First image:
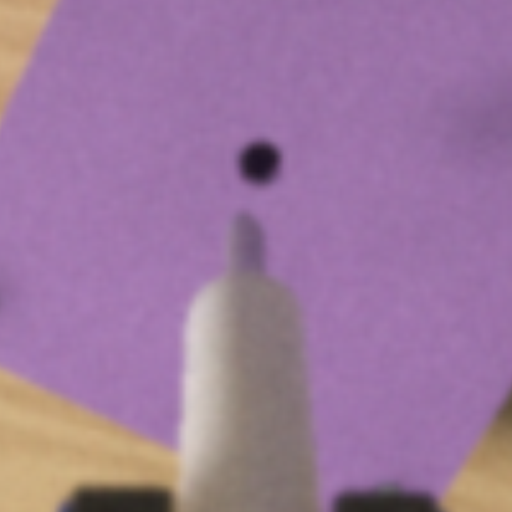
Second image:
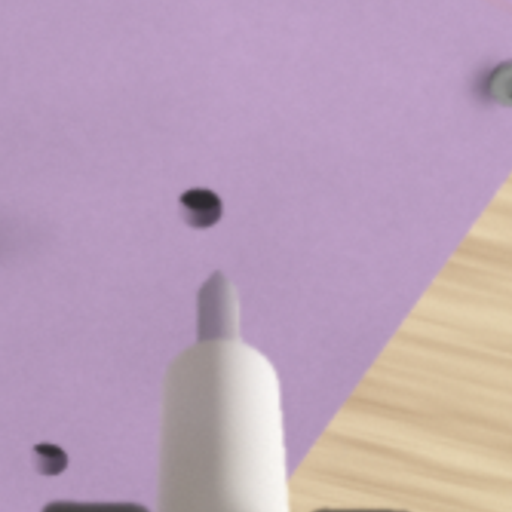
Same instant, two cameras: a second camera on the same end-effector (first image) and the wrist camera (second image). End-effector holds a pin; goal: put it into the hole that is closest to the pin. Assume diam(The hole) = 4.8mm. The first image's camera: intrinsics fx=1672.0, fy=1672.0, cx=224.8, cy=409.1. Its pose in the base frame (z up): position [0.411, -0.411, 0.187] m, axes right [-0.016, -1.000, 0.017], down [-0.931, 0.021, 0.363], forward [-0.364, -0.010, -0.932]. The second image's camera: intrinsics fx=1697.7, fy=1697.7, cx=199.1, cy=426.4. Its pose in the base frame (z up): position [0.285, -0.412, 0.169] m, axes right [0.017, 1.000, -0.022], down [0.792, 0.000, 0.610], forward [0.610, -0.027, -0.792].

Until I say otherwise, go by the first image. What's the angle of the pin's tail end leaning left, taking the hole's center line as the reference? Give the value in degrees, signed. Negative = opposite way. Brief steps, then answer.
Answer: Tip at (244, 212)
50 mm back along its center line: (250, 496)
If it were straight, that would be at (265, 402)
The difference has a component of 14.4 px left
At about 14.8 px/mm, that's 14.4 / 14.8 = 1.0 mm
Its tail end leans asin(1.0 / 50) = 1° that way, so its tip points right
=> 1
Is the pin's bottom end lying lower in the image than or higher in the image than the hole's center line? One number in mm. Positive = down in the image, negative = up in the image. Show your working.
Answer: Tip at (244, 212), hole at (260, 164)
Gap along the axis ≈ 14.1 mm
Pushed straight in, it lands at (240, 177)
Its miss has a component of 13.2 px down in the image
Scale that way ≈ 9.63 px/mm
Offset = 13.2 / 9.63 = 1.4 mm
=> 1.4
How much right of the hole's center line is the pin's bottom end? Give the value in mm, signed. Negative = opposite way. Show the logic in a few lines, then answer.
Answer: Tip at (244, 212), hole at (260, 164)
Gap along the axis ≈ 14.1 mm
Pushed straight in, it lands at (240, 177)
Its miss has a component of 19.6 px left
Scale that way ≈ 9.78 px/mm
Offset = 19.6 / 9.78 = 2.0 mm
=> -2.0
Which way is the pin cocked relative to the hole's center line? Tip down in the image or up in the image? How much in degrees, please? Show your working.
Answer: Tip at (244, 212)
50 mm back along its center line: (250, 496)
If it were straight, that would be at (265, 402)
The difference has a component of 97.0 px down in the image
At about 13.67 px/mm, that's 97.0 / 13.67 = 7.1 mm
Its tail end leans asin(7.1 / 50) = 8° that way, so its tip points up in the image
=> Up, 8°
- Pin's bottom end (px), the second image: (217, 271)
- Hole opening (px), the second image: (199, 208)
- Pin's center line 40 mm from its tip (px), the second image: (221, 495)
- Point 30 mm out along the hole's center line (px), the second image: (191, 382)
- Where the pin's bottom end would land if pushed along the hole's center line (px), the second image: (219, 196)
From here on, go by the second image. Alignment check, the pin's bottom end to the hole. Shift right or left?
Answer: Left
